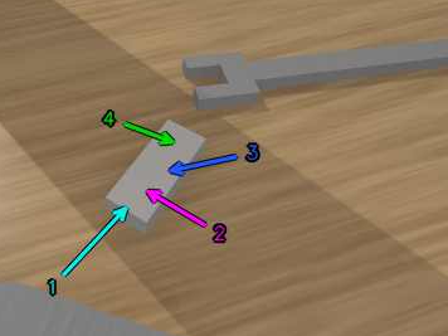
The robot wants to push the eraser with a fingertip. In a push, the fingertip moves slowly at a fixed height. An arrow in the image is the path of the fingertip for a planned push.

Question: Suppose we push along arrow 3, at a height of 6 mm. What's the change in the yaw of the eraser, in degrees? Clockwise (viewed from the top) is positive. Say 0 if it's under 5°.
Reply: -21
